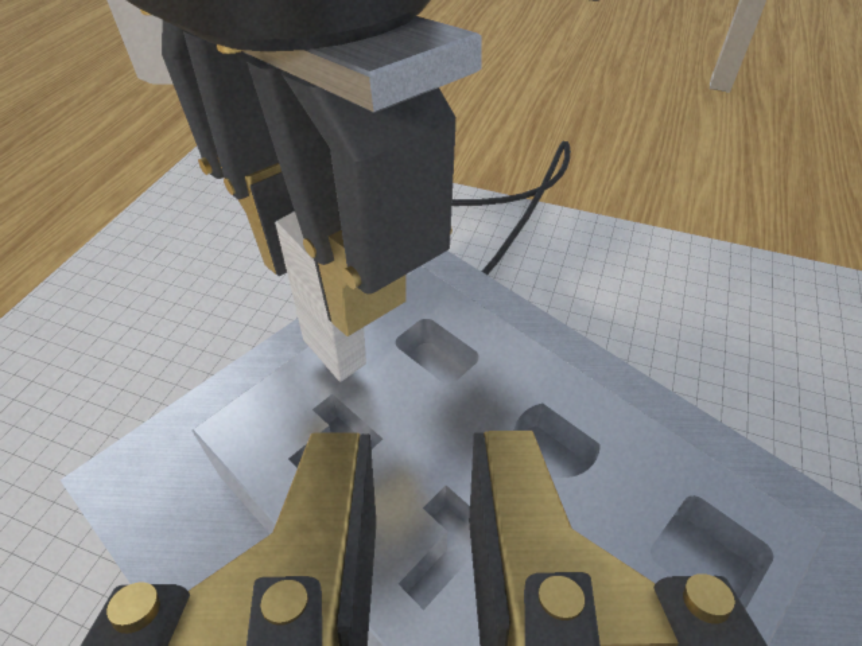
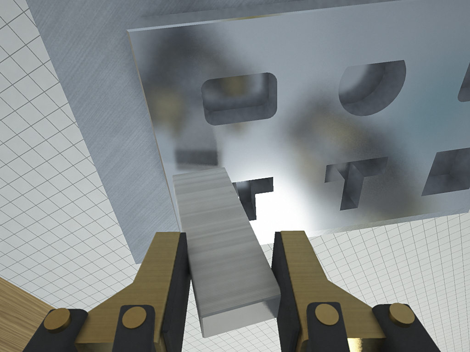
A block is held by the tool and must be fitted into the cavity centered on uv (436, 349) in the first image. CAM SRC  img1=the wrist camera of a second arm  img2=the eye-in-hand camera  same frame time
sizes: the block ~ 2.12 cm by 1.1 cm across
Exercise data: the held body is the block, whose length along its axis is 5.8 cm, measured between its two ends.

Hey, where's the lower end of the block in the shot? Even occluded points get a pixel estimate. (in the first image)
[334, 351]
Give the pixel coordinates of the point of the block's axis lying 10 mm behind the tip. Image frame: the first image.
[332, 336]
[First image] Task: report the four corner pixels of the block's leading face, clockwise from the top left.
[304, 339], [328, 323], [365, 363], [340, 381]
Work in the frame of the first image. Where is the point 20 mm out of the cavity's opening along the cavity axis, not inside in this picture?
[436, 311]
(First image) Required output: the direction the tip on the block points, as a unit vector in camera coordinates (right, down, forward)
[-0.06, 0.54, 0.84]
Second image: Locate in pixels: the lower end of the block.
[199, 181]
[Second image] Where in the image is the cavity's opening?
[240, 100]
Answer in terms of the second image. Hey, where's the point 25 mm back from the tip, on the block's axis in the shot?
[213, 224]
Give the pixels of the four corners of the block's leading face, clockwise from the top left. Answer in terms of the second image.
[172, 175], [223, 167], [223, 187], [175, 195]
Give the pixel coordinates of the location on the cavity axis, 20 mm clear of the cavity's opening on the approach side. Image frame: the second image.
[249, 121]
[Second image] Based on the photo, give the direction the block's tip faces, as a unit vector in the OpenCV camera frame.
[-0.28, -0.58, 0.77]
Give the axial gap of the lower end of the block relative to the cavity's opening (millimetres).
8.0
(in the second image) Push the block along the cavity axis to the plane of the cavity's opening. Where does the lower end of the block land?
[198, 170]
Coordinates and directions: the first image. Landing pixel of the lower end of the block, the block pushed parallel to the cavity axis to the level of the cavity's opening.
[337, 365]
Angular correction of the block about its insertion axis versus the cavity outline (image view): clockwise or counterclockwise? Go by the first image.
counterclockwise
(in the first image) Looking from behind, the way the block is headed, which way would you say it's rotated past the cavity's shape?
Clockwise.
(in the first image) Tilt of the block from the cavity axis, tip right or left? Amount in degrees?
3° left
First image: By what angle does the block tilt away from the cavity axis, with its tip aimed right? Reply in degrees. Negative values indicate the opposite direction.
-3
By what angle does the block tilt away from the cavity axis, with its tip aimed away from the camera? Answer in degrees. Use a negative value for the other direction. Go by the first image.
9
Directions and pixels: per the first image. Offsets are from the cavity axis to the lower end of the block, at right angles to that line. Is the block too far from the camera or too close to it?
Too close to the camera, by 2.5 mm.
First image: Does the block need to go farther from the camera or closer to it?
Farther from the camera, by 2.5 mm.
